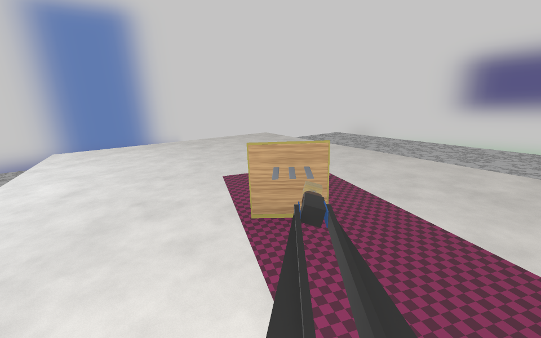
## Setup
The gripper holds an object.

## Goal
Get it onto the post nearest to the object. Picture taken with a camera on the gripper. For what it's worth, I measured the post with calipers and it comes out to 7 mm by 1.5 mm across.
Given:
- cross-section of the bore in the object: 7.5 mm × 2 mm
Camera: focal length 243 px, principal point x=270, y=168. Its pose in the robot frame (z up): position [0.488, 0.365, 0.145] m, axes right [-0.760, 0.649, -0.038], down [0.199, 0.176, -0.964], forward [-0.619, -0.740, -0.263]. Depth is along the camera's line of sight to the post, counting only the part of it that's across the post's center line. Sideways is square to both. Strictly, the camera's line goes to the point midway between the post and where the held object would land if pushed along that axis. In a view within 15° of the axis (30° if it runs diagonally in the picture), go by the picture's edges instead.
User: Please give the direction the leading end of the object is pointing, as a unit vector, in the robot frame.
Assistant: [-0.76, -0.64, -0.08]
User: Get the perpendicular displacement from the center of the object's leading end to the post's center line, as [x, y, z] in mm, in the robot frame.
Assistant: [-0.5, 0.4, 2.7]
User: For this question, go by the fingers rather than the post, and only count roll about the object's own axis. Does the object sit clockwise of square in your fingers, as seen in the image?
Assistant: Yes
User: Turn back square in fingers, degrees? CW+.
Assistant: -15°
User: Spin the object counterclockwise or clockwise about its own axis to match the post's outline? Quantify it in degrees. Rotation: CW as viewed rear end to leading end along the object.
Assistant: Counterclockwise, 15°
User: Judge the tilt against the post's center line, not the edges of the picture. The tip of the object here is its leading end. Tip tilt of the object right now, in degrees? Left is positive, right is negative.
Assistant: -5°
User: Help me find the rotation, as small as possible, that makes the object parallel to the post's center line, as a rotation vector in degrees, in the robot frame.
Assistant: [-4, 3, 7]
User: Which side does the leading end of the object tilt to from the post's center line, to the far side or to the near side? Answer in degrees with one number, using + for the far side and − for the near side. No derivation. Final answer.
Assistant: 7
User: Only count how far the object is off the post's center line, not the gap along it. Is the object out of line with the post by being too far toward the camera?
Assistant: No
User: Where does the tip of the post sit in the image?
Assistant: x=310, y=178
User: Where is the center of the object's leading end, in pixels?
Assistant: x=312, y=187
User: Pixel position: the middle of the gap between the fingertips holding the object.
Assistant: x=311, y=208
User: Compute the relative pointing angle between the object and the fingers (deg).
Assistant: 12°
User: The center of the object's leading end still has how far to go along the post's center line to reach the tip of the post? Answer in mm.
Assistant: Hard to tell from this far: about 5 to 31 mm. A closer look would settle it.
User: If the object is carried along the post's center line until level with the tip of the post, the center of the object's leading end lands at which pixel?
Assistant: x=310, y=180
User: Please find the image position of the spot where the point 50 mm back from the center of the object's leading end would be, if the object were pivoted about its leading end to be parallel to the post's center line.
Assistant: x=320, y=210
